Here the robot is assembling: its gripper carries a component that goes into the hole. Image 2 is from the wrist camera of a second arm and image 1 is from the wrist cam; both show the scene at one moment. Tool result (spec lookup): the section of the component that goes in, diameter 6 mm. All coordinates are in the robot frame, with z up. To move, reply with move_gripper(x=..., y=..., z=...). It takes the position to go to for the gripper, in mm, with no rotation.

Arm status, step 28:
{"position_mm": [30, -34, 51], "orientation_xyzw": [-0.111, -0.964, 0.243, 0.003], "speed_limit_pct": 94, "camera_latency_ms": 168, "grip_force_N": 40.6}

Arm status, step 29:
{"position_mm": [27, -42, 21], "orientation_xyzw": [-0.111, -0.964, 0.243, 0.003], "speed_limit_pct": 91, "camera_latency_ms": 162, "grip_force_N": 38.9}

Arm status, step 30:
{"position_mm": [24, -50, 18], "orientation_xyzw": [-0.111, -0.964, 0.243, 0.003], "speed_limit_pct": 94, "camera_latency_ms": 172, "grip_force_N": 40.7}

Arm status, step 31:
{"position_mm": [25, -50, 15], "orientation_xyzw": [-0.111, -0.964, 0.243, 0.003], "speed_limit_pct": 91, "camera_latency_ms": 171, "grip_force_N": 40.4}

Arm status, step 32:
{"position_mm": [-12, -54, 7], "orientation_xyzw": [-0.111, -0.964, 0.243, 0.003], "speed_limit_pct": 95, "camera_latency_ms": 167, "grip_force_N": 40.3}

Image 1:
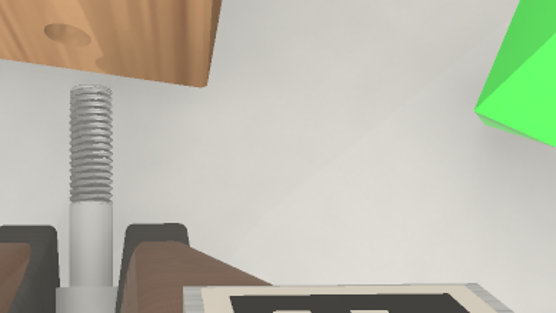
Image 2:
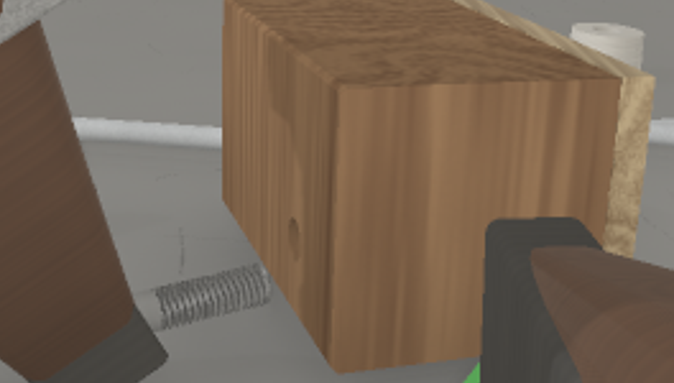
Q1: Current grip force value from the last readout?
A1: 40.3 N

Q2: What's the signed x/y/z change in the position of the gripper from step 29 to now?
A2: [-39, -12, -14]
